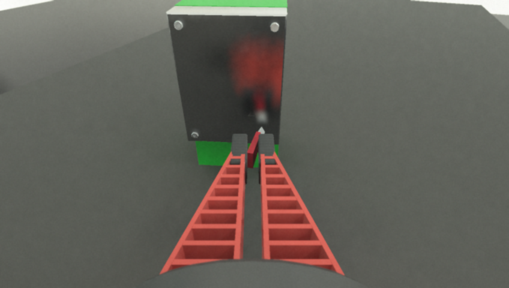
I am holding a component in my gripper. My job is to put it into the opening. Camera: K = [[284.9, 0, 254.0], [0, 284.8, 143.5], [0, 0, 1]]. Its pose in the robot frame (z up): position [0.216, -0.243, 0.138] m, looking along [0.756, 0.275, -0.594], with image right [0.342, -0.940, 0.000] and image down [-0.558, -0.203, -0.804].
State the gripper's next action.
Swing the component's tail end 8° to the right, pivoting on its leading end. Shift the component 6.7 mm to the left and 6.7 mm nearer to the camera. Then slide it straight in.

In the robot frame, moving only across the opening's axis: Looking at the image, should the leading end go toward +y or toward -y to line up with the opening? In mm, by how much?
+y, 5.8 mm

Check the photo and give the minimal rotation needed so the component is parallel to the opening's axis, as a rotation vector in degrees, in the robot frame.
[0, 0, 9]

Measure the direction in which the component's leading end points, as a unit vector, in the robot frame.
[0.99, 0.12, 0.00]

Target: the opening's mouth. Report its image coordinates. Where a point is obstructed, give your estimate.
(251, 114)

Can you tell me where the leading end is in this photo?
(261, 129)

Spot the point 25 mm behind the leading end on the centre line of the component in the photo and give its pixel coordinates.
(251, 156)

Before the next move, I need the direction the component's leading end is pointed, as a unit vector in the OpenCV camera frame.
[0.22, -0.58, 0.79]

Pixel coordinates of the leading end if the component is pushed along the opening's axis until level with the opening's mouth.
(262, 125)

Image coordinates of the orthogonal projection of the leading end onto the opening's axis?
(251, 118)
